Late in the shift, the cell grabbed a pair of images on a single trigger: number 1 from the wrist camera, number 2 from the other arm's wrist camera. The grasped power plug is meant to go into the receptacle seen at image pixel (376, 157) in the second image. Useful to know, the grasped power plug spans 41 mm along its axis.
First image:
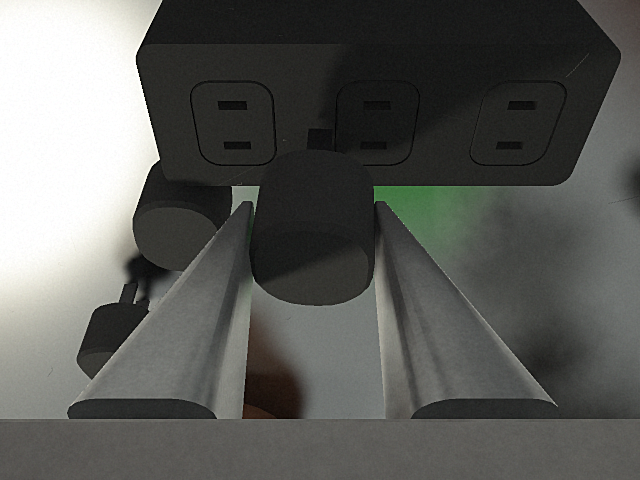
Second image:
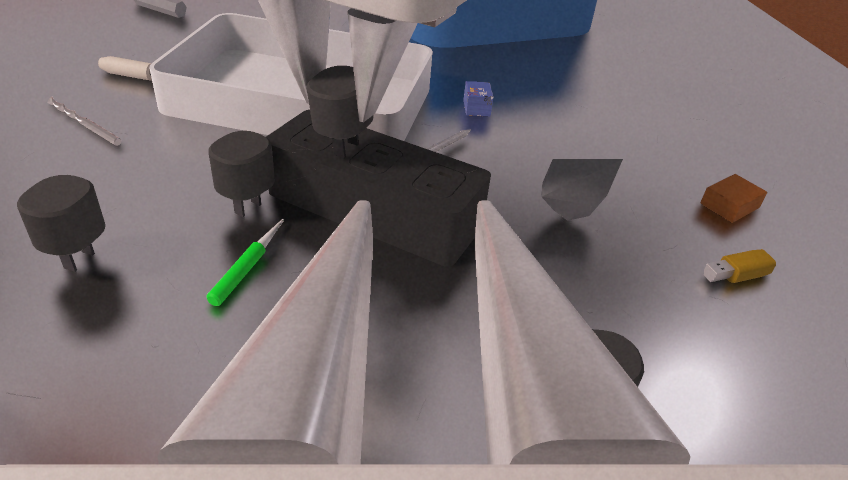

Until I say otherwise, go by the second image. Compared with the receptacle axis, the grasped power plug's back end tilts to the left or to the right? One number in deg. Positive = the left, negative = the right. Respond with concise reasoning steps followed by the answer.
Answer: Tip at (346, 150)
30 mm back along its center line: (340, 100)
If it were straight, that would be at (346, 98)
The difference has a component of 6.0 px to the left
At about 2.03 px/mm, that's 6.0 / 2.03 = 3.0 mm
Its back end leans asin(3.0 / 30) = 6° that way, so its tip points to the right
Answer: 6

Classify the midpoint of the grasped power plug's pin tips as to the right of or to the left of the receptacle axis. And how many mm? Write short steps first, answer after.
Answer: Tip at (346, 150), receptacle at (376, 157)
Gap along the axis ≈ 2.3 mm
Pushed straight in, it lands at (346, 153)
Its miss has a component of 29.4 px to the left
Scale that way ≈ 1.9 px/mm
Offset = 29.4 / 1.9 = 15.5 mm
Answer: left, 15.5 mm

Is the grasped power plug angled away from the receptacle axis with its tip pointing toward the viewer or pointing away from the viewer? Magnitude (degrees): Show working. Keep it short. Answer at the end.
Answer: If it were straight, the grasped power plug would be seen about 58° from end-on
It's seen about 55° from end-on
Its back end leans 58 - 55 = 3° toward the viewer, so its tip points away from the viewer
Answer: away, 3°

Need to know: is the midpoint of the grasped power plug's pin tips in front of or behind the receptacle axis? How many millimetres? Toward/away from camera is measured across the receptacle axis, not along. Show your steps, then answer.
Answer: The second image: tip at (346, 150), receptacle at (376, 157)
The first image: tip at (320, 148), receptacle at (375, 126)
Let g be the gap along the axis, d the offset away from the second image's camera, and s the offset to the right in the second image
s ≈ -15.5 mm
In the second image it looks 3.4 mm out along the axis: 0.84 g + 0.54 d + 0.01 s = 3.4
In the first image it looks 3.4 mm out along the axis: 0.56 g - 0.77 d - 0.29 s = 3.4
Solving: g = 2.3 mm, d = 3.1 mm
Answer: behind, 3.1 mm

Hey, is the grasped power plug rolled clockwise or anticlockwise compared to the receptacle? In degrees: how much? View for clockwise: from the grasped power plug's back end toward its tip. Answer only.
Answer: 0°

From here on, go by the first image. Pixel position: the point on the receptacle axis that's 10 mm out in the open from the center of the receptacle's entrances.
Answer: (378, 148)

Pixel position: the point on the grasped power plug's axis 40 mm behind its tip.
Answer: (311, 267)

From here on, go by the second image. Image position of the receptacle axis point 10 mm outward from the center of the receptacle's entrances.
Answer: (376, 141)

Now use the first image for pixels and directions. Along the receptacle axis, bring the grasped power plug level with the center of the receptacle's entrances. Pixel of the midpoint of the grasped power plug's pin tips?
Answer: (320, 143)

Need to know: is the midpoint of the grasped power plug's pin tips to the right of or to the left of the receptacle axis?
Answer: left

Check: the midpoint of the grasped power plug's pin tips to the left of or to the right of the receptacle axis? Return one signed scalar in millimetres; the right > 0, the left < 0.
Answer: -15.2

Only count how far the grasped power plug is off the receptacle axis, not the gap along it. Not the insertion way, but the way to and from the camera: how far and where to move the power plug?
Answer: 4.0 mm closer to the camera
